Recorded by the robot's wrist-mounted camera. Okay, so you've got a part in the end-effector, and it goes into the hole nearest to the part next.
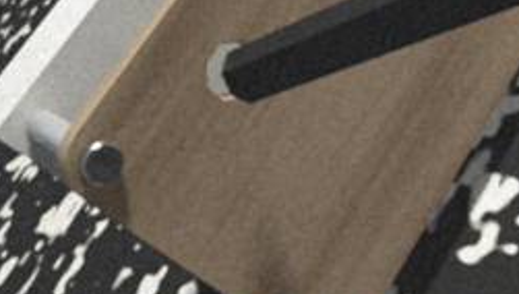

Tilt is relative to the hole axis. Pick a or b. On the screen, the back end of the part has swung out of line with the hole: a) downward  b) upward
b

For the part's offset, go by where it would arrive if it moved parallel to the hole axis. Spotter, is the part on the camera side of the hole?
Yes

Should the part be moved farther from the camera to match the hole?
Yes

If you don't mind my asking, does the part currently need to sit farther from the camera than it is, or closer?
farther
